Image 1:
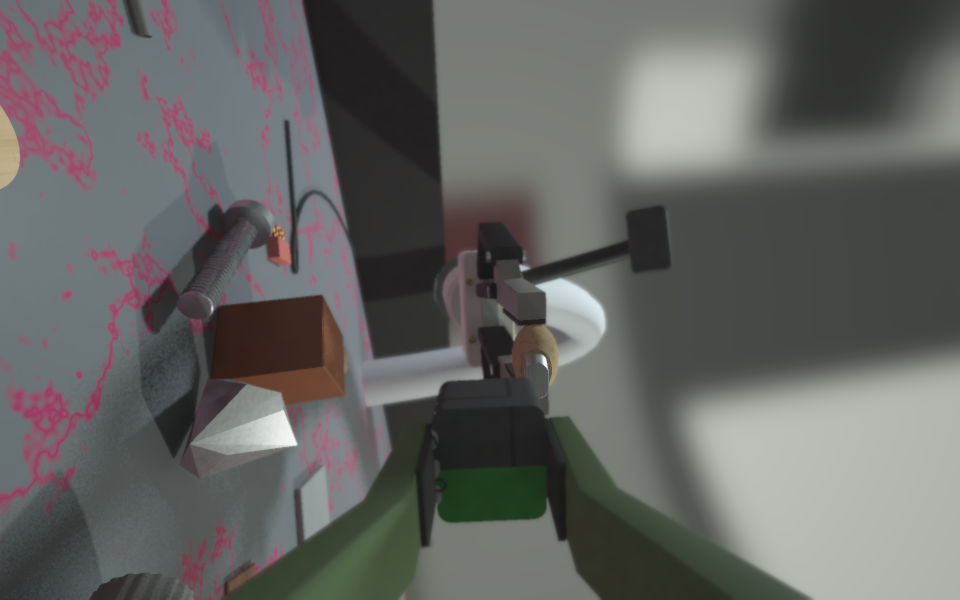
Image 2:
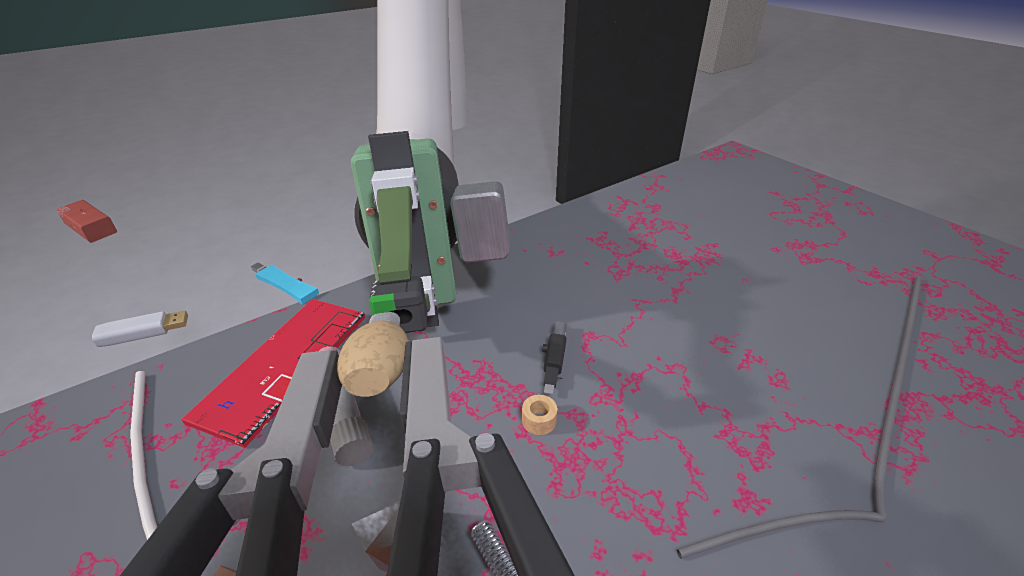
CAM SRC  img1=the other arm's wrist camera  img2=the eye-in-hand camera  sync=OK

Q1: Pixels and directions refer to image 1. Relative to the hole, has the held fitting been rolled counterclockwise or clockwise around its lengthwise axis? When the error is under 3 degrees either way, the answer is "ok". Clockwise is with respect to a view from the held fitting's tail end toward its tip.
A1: ok
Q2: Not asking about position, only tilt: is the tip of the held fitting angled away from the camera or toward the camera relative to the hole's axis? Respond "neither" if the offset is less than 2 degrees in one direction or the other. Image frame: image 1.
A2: Toward
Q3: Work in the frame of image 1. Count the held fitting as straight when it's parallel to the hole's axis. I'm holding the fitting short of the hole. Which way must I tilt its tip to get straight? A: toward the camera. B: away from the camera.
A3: B
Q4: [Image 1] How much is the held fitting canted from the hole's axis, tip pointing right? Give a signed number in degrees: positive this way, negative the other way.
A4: -6
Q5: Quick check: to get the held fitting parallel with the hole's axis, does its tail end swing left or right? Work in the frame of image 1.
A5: Left
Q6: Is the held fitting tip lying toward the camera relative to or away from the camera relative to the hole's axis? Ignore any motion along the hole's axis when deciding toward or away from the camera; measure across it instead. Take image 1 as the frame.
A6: Away
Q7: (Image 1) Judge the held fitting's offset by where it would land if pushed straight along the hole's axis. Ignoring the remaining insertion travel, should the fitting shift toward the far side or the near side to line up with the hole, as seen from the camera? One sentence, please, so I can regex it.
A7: It should shift toward the near side.
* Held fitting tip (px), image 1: (536, 380)
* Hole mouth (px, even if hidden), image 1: (486, 423)
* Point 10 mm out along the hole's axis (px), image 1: (485, 404)
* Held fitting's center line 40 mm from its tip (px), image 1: (534, 345)
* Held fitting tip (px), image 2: (385, 320)
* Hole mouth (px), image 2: (399, 317)
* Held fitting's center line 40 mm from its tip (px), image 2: (367, 378)
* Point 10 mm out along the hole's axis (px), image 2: (397, 329)
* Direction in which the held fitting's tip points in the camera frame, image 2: [-0.09, -0.36, 0.93]
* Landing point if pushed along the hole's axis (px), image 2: (390, 286)
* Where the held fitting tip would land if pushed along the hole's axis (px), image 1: (553, 424)
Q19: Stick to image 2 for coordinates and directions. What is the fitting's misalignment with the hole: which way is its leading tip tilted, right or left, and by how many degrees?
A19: Right, 3 degrees
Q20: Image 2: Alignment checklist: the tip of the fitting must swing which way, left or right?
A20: left
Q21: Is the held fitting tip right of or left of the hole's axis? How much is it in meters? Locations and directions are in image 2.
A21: Left, 0.0050 m
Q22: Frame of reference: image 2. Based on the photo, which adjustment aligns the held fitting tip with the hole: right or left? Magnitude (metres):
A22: Right, 0.0050 m
